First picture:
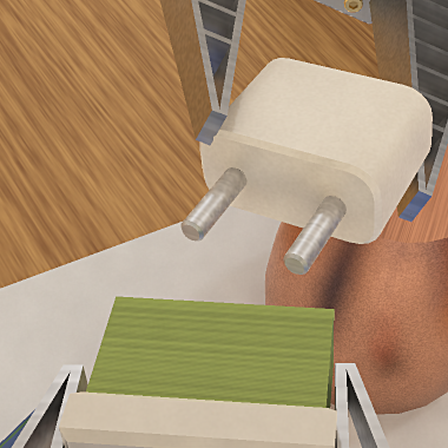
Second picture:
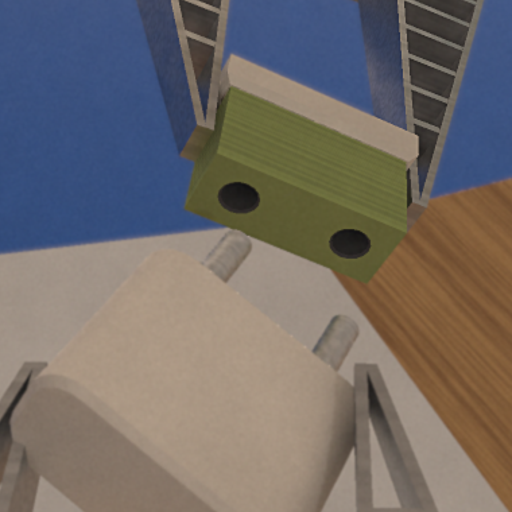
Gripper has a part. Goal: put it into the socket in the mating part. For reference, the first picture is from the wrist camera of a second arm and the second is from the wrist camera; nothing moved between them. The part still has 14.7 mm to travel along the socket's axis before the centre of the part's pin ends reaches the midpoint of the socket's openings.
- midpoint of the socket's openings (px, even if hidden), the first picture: (226, 331)
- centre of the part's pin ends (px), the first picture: (241, 249)
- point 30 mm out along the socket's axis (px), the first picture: (253, 193)
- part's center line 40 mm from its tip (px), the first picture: (343, 112)
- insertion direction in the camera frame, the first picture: [-0.08, 0.60, -0.79]
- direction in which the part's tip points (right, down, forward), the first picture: [-0.43, 0.53, -0.73]
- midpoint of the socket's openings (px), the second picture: (295, 221)
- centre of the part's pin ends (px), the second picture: (292, 282)
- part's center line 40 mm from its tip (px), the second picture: (147, 491)
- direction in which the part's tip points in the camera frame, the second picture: [0.40, -0.40, 0.82]
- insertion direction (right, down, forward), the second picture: [0.08, -0.57, 0.82]
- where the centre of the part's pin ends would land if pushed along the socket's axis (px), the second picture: (300, 211)
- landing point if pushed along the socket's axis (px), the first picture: (227, 321)
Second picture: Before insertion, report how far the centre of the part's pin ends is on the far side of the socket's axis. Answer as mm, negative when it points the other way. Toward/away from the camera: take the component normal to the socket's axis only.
-2.2
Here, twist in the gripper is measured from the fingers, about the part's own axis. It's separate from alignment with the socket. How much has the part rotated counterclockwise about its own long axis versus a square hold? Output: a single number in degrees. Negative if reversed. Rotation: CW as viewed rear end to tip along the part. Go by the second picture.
-31
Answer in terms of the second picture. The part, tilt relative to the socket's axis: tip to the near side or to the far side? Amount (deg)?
far side, 7°
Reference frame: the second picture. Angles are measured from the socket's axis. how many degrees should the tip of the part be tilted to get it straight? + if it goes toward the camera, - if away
+7°
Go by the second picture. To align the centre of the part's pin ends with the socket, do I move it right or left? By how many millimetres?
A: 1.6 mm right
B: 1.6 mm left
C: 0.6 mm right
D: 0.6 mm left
D
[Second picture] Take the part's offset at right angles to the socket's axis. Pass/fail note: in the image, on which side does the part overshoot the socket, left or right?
Right
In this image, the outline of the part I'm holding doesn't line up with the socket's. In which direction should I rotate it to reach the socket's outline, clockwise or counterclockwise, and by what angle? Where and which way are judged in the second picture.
Counterclockwise, 2°.
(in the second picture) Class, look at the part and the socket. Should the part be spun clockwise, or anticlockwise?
anticlockwise
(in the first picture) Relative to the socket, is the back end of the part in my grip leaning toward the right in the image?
Yes
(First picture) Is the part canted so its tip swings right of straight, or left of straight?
Left
